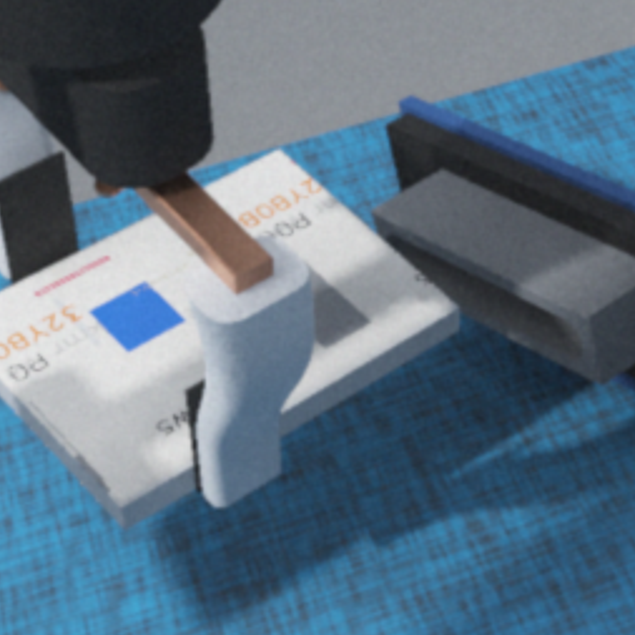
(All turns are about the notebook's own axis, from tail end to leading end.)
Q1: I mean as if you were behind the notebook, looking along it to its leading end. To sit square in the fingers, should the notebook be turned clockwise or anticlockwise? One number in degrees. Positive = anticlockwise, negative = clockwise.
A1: -4.3
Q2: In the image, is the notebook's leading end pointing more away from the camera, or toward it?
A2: away
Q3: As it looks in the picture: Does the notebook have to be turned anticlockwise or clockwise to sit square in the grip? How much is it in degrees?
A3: clockwise, 4.3°
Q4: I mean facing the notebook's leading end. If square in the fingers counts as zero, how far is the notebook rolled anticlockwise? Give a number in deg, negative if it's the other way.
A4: -4.3
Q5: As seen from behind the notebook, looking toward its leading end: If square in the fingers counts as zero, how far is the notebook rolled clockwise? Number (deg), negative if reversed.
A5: -4.3
